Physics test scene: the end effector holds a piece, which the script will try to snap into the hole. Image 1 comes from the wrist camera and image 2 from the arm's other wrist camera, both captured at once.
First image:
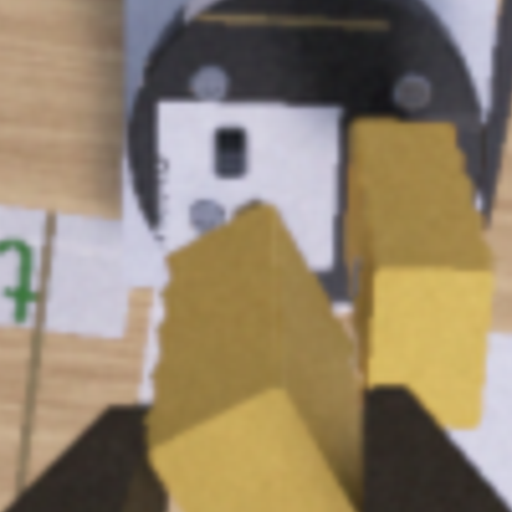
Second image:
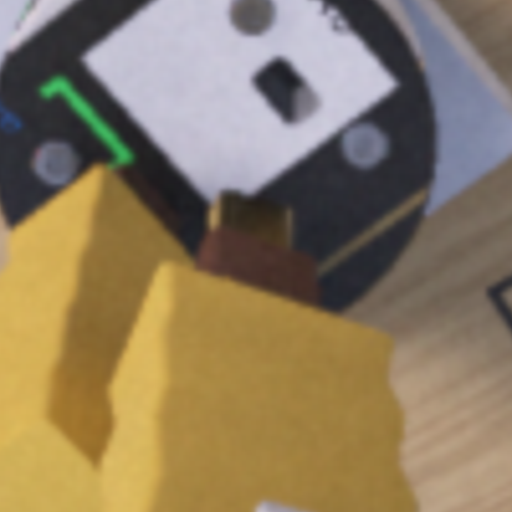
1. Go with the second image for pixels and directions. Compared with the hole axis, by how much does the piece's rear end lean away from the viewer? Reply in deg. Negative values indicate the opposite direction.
3
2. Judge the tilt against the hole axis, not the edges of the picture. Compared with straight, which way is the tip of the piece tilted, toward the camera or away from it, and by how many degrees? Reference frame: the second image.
Toward the camera, 3°
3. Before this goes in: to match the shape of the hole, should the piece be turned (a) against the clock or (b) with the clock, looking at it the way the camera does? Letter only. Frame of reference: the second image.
b
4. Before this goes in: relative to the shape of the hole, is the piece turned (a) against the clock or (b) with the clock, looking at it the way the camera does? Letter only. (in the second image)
a
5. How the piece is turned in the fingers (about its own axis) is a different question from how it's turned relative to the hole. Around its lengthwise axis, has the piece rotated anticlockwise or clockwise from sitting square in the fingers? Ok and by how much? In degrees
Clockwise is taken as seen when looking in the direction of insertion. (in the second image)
Anticlockwise, 23°
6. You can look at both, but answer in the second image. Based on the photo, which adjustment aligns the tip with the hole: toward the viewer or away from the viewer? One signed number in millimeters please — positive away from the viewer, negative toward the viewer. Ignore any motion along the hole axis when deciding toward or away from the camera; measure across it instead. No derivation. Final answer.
-2
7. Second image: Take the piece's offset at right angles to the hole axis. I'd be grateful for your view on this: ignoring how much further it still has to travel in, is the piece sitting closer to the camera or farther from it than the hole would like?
farther
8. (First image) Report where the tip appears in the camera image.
(258,228)
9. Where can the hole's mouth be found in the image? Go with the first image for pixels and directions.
(230,152)
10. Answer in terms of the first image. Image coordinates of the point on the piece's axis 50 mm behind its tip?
(262,400)
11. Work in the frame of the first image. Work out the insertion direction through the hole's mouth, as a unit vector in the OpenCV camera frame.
[-0.08, -0.32, 0.95]
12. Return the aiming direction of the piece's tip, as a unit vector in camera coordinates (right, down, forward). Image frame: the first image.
[-0.10, -0.27, 0.96]
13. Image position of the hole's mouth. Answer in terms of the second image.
(286,91)
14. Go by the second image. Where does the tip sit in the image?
(250,216)
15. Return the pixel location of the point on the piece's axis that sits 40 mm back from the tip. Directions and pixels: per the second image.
(252,483)
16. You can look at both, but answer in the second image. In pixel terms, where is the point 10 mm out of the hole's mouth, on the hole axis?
(286,127)
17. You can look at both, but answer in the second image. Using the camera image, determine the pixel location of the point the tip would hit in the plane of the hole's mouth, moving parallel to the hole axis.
(254,111)
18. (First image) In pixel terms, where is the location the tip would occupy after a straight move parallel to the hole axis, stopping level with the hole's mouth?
(260,155)
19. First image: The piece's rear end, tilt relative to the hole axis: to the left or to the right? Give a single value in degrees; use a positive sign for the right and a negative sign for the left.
1
